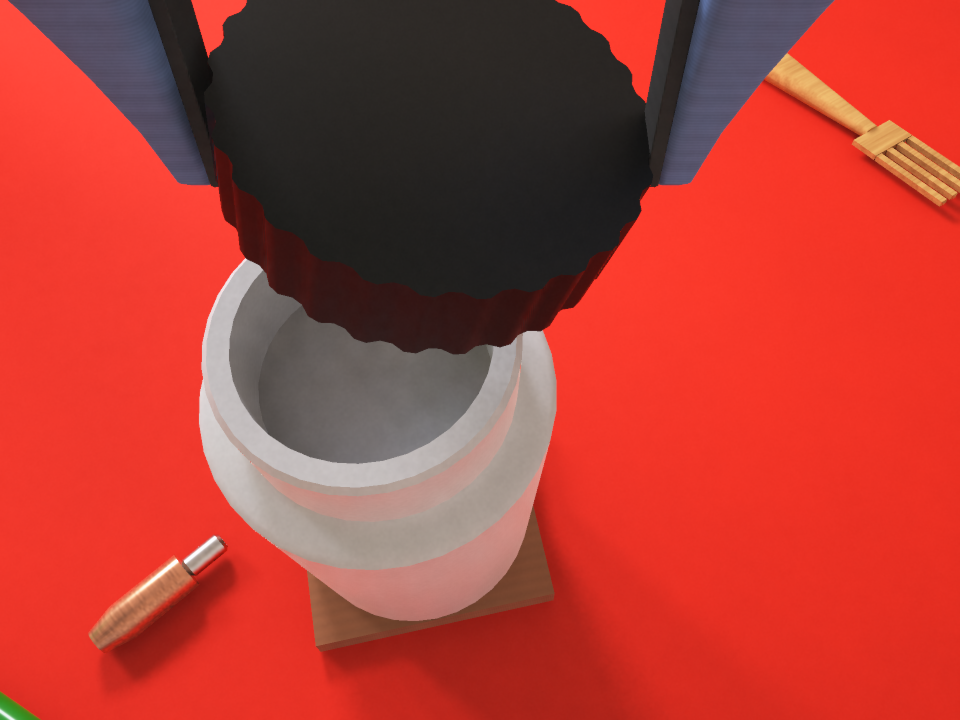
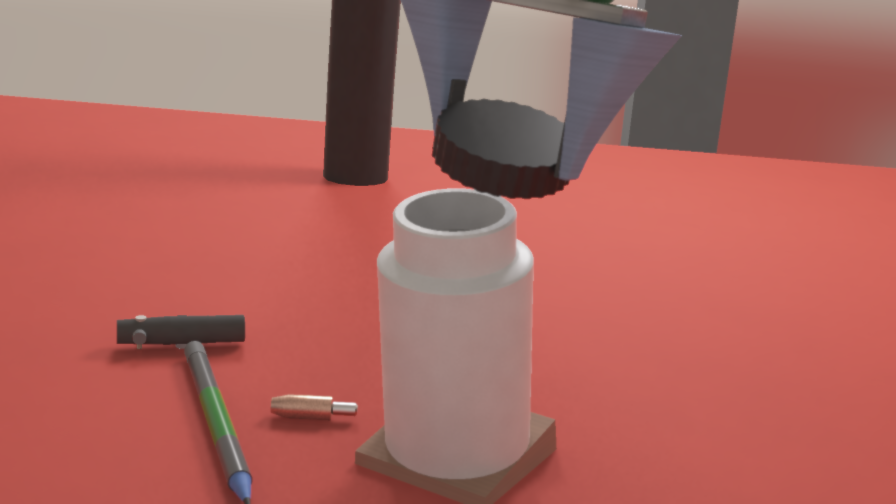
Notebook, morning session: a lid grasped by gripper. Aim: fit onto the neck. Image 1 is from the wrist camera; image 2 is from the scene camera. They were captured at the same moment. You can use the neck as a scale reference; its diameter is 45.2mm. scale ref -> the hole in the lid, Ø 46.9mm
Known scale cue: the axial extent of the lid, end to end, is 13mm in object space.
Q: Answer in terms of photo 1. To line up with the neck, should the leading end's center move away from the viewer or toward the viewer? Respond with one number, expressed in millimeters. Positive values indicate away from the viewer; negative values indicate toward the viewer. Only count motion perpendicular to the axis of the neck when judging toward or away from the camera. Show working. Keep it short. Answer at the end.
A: Photo 1: leading end at (425, 174), neck at (362, 335)
Photo 2: leading end at (501, 162), neck at (454, 210)
Let g be the gap along the axis, d the offset away from photo 1's camera, and s the offset to the right in photo 1
s ≈ 12.5 mm
In photo 1 it looks 17.3 mm out along the axis: 0.46 g + 0.88 d - 0.11 s = 17.3
In photo 2 it looks 17.1 mm out along the axis: 0.92 g + 0.34 d - 0.2 s = 17.1
Solving: g = 16.7 mm, d = 12.5 mm
Answer: -12.5
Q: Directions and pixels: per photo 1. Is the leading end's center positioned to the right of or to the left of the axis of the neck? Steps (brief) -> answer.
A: Leading end at (425, 174), neck at (362, 335)
Gap along the axis ≈ 16.8 mm
Pushed straight on, it lands at (433, 245)
Its miss has a component of 87.1 px to the right
Scale that way ≈ 6.96 px/mm
Offset = 87.1 / 6.96 = 12.5 mm
Answer: right
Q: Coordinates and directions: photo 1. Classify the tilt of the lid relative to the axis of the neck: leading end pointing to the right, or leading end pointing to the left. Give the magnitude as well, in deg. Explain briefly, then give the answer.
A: Leading end at (425, 174)
10 mm back along its center line: (438, 119)
If it were straight, that would be at (420, 120)
The difference has a component of 18.6 px to the right
At about 8.57 px/mm, that's 18.6 / 8.57 = 2.2 mm
Its rear end leans asin(2.2 / 10) = 13° that way, so its leading end points to the left
Answer: left, 13°
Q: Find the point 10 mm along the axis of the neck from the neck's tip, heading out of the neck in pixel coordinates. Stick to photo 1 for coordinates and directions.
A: (351, 301)
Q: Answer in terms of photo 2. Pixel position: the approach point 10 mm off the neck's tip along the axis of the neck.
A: (454, 185)
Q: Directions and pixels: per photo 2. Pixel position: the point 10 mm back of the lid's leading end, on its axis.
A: (506, 138)
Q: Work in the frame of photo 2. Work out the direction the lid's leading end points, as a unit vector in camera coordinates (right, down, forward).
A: [-0.16, 0.83, 0.53]
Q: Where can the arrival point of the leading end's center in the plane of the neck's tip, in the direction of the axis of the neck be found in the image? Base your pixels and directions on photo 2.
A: (501, 205)
